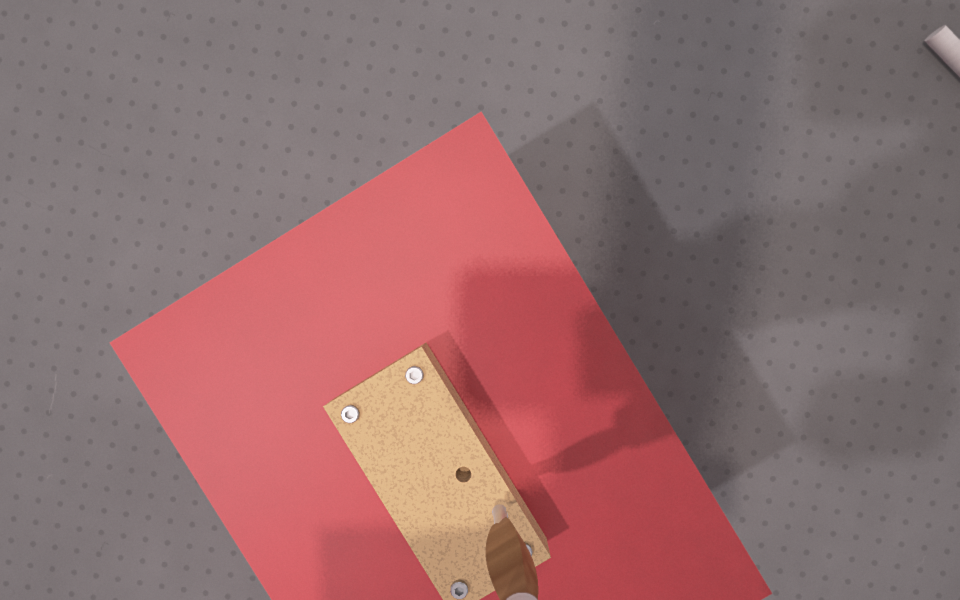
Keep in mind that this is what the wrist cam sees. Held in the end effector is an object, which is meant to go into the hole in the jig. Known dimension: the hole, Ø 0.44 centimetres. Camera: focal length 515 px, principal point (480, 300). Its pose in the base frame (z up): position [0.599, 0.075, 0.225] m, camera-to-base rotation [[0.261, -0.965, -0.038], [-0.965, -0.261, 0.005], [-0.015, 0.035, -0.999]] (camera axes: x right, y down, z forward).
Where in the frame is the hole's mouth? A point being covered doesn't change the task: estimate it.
(463, 474)

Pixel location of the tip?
(499, 510)

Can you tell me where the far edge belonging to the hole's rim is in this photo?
(463, 482)

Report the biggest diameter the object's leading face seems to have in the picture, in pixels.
15 px

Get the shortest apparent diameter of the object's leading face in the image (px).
14 px

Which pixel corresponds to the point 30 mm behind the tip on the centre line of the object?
(514, 581)

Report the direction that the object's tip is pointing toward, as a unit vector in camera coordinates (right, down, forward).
[-0.07, -0.07, 1.00]

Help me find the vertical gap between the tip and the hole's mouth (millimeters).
5.1 mm

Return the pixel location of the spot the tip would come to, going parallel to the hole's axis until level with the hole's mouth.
(498, 502)

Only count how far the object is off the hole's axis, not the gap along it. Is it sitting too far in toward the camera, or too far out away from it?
Too far out away from it

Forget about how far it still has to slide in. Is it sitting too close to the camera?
No

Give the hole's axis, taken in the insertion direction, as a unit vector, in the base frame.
[0.00, 0.00, -1.00]

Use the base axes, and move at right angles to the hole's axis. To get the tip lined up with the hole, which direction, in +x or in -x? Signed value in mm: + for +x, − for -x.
4.9

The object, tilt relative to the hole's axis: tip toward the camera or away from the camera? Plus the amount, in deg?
Toward, 2 deg

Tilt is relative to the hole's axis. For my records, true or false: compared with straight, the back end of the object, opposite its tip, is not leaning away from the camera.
False

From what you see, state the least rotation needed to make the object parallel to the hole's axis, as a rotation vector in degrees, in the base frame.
[-5, 1, 0]
